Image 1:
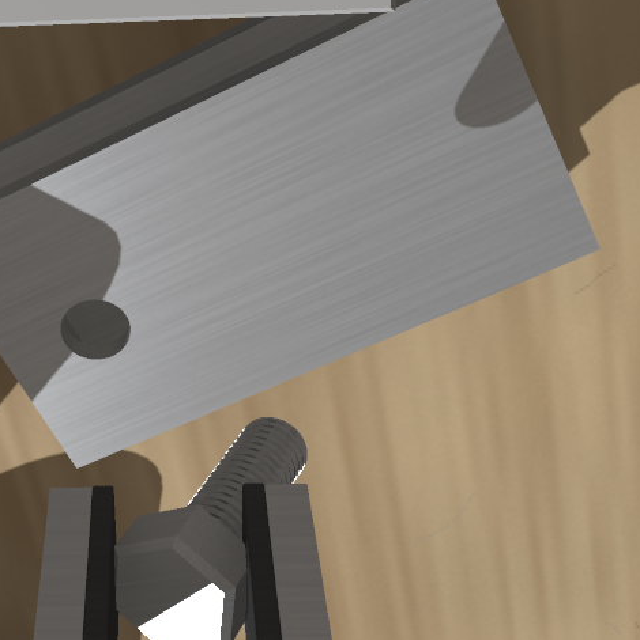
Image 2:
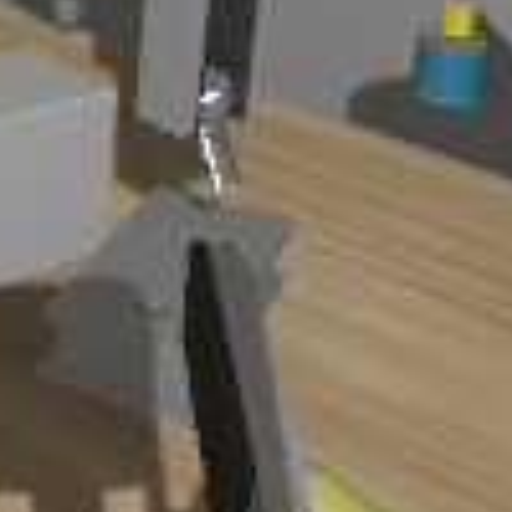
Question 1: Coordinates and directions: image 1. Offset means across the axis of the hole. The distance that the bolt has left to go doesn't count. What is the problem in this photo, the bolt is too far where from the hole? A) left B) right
B
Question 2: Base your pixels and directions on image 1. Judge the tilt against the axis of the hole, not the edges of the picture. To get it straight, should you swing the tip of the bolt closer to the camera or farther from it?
closer
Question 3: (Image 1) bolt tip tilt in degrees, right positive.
24
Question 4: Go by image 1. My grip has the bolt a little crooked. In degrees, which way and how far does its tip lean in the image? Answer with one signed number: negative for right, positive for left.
-24°
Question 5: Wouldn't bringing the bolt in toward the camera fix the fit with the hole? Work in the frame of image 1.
No
